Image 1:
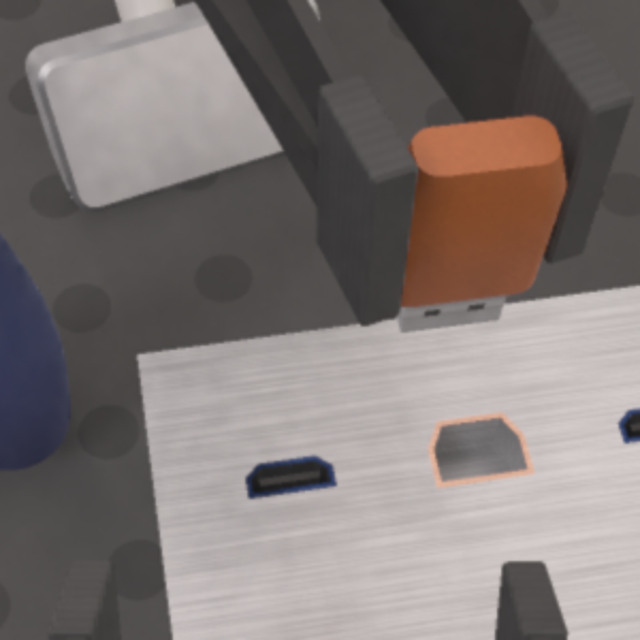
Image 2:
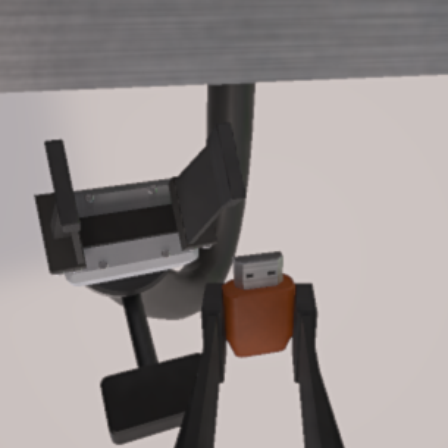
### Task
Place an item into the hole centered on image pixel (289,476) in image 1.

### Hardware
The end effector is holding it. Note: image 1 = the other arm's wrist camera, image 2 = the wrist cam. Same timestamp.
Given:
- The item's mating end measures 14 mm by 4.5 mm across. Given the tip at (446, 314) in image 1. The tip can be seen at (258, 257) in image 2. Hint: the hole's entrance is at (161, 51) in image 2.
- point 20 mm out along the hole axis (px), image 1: (289, 423)
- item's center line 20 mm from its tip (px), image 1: (468, 222)
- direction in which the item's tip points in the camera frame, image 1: [-0.03, 0.42, 0.91]
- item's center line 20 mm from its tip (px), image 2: (259, 313)
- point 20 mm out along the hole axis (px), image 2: (170, 148)
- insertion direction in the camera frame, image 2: [0.01, -0.85, -0.53]
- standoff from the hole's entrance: 54.4 mm
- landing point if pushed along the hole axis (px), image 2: (260, 45)
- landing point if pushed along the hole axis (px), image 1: (410, 483)

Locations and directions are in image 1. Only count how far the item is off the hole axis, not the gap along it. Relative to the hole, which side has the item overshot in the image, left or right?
Right

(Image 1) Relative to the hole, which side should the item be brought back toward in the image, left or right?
Left

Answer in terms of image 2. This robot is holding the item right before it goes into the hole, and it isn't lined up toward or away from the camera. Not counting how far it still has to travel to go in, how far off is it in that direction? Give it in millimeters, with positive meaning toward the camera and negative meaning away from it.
-8.0 mm
